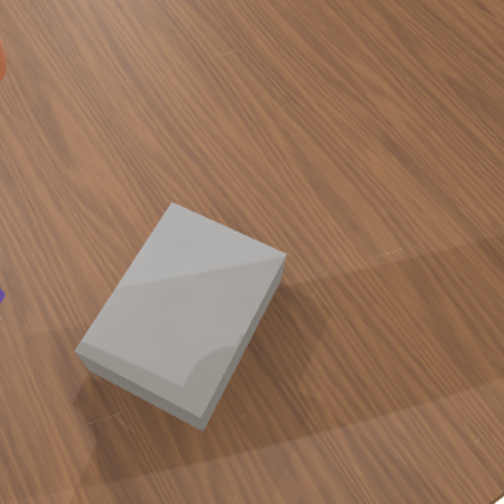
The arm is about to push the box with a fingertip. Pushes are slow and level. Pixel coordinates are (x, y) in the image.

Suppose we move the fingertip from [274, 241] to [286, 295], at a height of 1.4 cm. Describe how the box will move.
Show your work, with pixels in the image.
In the image, it goes mostly down.
The center of mass is at [186, 312].
The push's line passes right of the center of mass.
Pushing down, right of the center of mass, turns it clockwise.
Answer: It slides, and turns clockwise by about 25° (seen from above).
